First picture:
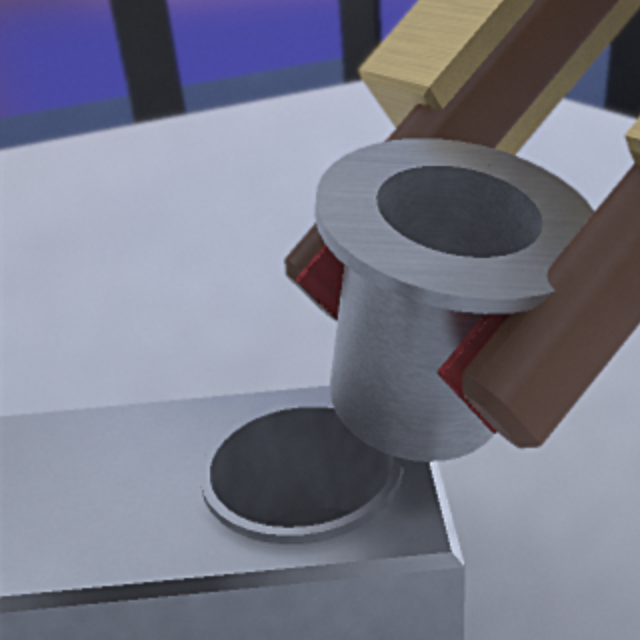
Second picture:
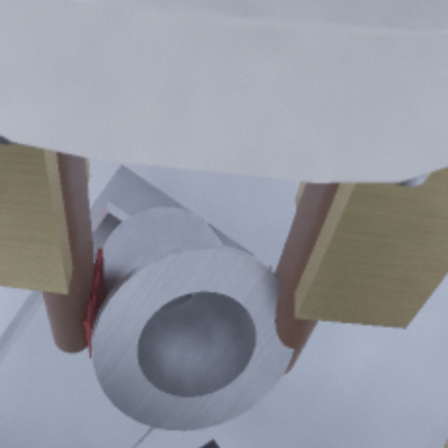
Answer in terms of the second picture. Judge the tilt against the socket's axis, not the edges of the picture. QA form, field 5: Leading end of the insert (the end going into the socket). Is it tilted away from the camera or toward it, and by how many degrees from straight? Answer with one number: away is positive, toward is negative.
3°

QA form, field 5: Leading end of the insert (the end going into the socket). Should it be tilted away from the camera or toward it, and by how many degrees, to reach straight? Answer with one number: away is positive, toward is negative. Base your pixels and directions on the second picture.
-3°

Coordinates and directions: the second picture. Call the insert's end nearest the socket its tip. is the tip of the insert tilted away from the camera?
yes

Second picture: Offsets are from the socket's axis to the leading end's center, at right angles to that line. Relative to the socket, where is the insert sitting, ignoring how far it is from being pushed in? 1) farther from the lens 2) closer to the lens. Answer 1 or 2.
2

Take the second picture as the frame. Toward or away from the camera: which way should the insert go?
Away from the camera

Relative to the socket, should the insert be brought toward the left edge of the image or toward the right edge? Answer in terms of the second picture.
It should be brought toward the left edge.

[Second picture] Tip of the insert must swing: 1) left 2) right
2

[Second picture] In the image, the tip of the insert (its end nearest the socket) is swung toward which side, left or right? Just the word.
left

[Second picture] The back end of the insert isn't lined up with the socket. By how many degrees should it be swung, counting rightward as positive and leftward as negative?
-14°
